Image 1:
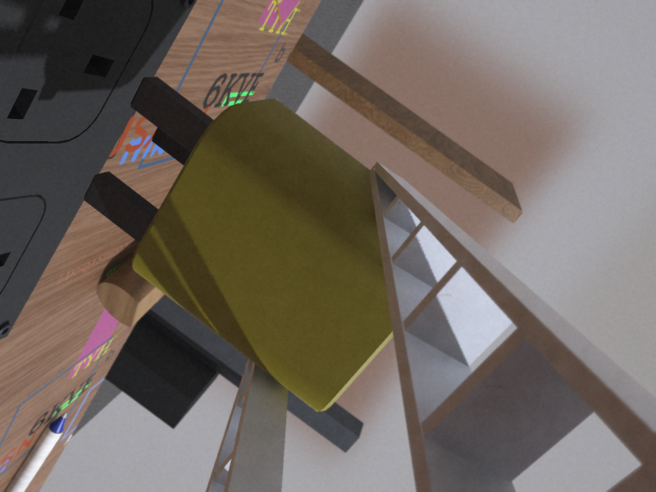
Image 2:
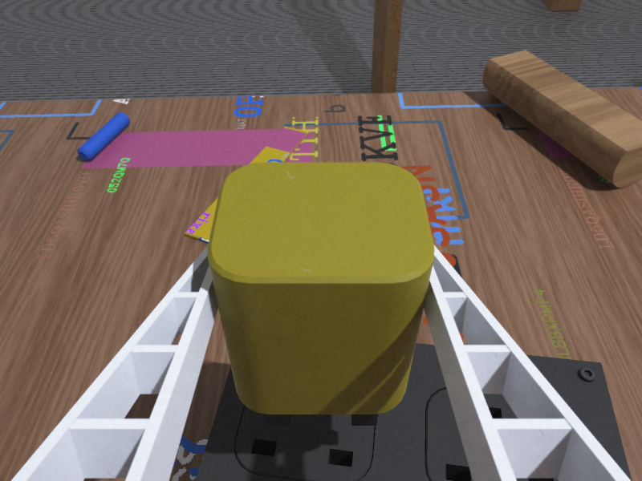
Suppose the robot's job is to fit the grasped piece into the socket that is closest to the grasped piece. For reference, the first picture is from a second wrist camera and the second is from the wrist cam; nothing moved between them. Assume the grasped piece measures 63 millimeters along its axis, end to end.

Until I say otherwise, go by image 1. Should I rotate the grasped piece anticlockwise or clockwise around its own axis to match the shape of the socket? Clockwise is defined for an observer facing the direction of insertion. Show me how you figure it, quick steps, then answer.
Across its tip, its midline runs from [116, 187] to [175, 75]
Matched to the socket, that would run from [111, 188] to [180, 75]
So it's rolled about 8° anticlockwise
Answer: clockwise
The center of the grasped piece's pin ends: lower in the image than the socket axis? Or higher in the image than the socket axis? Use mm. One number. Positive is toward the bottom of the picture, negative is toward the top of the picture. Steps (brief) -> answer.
Tip at [144, 133], socket at [78, 61]
Gap along the axis ≈ 19.0 mm
Pushed straight in, it lands at [71, 80]
Its miss has a component of 19.4 px toward the bottom of the picture
Scale that way ≈ 4.86 px/mm
Offset = 19.4 / 4.86 = 4.0 mm
Answer: +4.0
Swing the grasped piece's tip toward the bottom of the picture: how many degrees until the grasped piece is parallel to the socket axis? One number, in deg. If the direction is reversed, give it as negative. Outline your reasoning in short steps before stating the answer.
Tip at [144, 133]
50 mm back along its center line: [337, 281]
If it were straight, that would be at [340, 276]
The difference has a component of 6.0 px toward the bottom of the picture
At about 4.9 px/mm, that's 6.0 / 4.9 = 1.2 mm
Its back end leans asin(1.2 / 50) = 1° that way, so its tip points toward the top of the picture
Answer: +1
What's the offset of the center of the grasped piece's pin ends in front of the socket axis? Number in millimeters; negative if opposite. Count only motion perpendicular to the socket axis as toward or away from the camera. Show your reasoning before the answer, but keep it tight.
Image 1: tip at [144, 133], socket at [78, 61]
Image 2: tip at [321, 386], socket at [307, 421]
Let g be the gap along the axis, d the offset away from image 1's camera, and s the offset downward in image 1
s ≈ 4.0 mm
In image 1 it looks 17.3 mm out along the axis: 0.86 g + 0.51 d - 0.01 s = 17.3
In image 2 it looks 8.5 mm out along the axis: 0.46 g + 0.78 d - 0.43 s = 8.5
Solving: g = 19.1 mm, d = 1.9 mm
Answer: -1.9
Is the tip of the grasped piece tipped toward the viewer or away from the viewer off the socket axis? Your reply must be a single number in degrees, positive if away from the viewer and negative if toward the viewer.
0
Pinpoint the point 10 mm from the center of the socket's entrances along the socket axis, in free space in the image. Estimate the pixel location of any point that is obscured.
[117, 89]
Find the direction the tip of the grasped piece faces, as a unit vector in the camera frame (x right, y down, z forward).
[-0.79, -0.61, 0.02]
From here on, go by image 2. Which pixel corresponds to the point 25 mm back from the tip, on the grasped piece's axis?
[321, 331]
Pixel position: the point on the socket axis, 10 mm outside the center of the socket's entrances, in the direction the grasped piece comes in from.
[306, 404]
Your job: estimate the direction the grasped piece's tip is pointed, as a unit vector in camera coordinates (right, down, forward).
[0.00, 0.71, 0.70]
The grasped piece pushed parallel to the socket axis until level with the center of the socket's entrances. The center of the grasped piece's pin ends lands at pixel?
[322, 420]
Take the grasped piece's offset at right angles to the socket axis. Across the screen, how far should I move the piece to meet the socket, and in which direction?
4.5 mm to the left
